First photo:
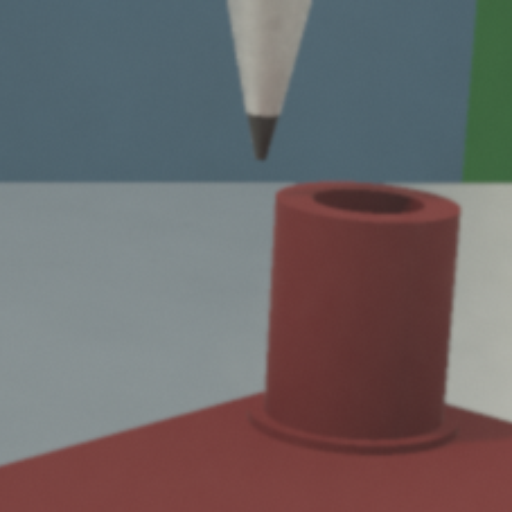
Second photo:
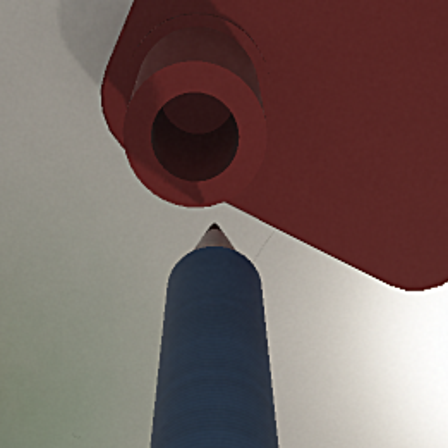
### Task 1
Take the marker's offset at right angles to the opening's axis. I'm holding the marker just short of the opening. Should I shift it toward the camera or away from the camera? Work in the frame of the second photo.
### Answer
I should shift it toward the camera.

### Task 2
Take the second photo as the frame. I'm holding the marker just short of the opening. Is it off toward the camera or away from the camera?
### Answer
It's off away from the camera.

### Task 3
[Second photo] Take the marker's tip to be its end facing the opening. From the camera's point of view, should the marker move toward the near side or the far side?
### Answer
Toward the near side.

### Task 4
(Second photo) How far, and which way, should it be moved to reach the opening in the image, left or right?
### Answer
3.5 mm left

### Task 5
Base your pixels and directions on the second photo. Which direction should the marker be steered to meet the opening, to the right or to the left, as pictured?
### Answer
It should be steered to the left.

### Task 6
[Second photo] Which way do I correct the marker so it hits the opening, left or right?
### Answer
left
